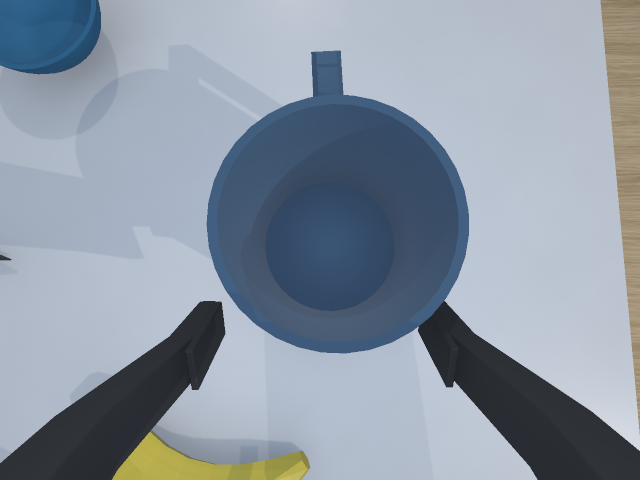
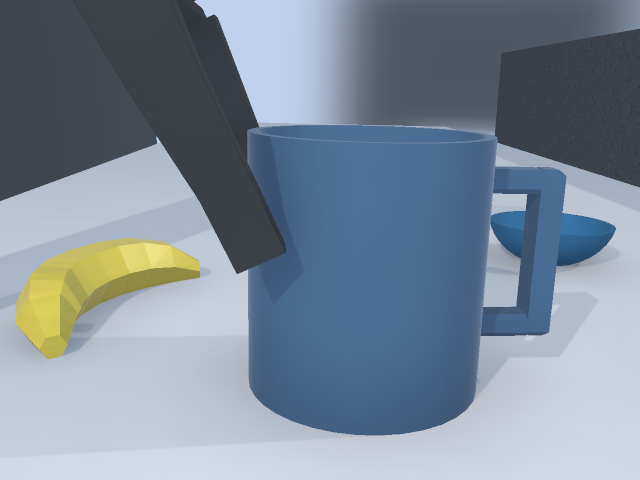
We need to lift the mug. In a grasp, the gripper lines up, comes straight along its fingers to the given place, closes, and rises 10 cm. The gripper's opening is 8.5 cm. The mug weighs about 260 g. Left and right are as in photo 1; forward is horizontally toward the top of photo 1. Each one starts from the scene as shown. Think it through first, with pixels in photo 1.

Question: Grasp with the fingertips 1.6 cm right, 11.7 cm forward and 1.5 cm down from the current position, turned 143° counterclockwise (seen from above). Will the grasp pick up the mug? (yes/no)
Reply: Open fingertips: (286, 40) and (417, 130)
Their height above the table: 4.4 cm
Way in: clear.
Between the pads: nothing. They close 0.7 cm to the side of it.
Answer: no

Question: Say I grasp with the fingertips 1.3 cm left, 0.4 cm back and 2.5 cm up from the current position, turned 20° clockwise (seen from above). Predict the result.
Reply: Open fingertips: (174, 297) and (398, 380)
Their height above the table: 8.3 cm
Way in: clear.
The fingers overlap it by 1.0 cm from their tips.
They meet a corner or a slope.
That's too steep for friction to hold.
Answer: It slips out as the fingers close.

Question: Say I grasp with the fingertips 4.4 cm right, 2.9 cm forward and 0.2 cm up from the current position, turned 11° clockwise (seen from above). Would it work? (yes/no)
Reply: Open fingertips: (326, 232) and (518, 268)
Their height above the table: 6.1 cm
Way in: clear.
The fingers overlap it by 4.1 cm from their tips.
Width at the pads: 0.9 cm
Once gripped, the pads press on it about 10° from head-on.
Weight: about 260 g
Center of mass: (331, 226)
The pads can hold that.
Answer: yes

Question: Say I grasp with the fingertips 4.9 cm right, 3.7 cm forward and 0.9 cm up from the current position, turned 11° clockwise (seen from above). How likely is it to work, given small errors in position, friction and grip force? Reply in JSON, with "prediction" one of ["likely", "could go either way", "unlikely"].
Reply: Open fingertips: (339, 210) and (540, 247)
Their height above the table: 6.7 cm
Way in: clear.
The fingers overlap it by 3.3 cm from their tips.
Width at the pads: 0.5 cm
Once gripped, the pads press on it about 5° from head-on.
Weight: about 260 g
Center of mass: (331, 226)
The pads can hold that.
Answer: {"prediction": "likely"}

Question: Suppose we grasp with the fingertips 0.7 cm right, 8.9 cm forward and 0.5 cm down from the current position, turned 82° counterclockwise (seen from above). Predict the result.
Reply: Open fingertips: (324, 214) and (346, 48)
Their height above the table: 5.3 cm
Way in: clear.
The fingers overlap it by 4.9 cm from their tips.
Width at the pads: 3.3 cm
Once gripped, the pads press on it about 10° from head-on.
Weight: about 260 g
Center of mass: (331, 226)
The pads can hold that.
Answer: It's held firmly, and lifts cleanly.

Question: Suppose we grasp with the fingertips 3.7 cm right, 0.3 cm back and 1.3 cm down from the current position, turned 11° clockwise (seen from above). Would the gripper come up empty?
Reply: Open fingertips: (312, 302) and (489, 336)
Their height above the table: 4.6 cm
Way in: a finger hits the mug at (299, 342).
Answer: Yes.
